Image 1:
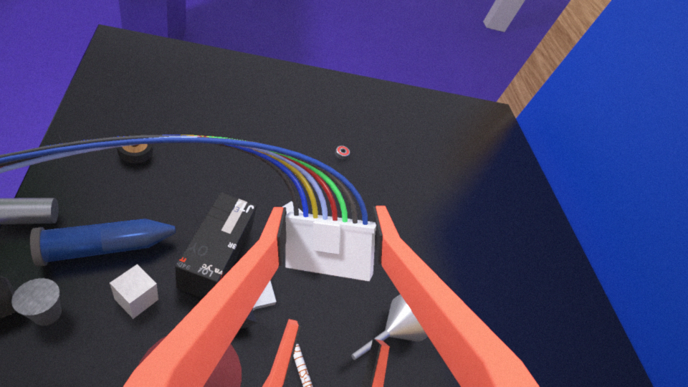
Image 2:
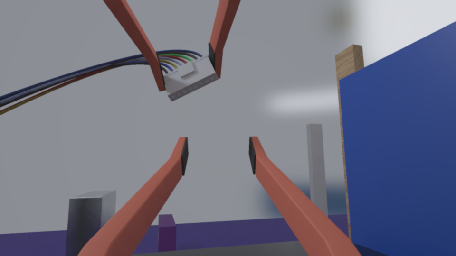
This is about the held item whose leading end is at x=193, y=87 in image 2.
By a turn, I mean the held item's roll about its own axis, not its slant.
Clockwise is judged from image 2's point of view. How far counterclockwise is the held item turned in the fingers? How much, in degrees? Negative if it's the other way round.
18
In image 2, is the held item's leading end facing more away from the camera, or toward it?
Toward
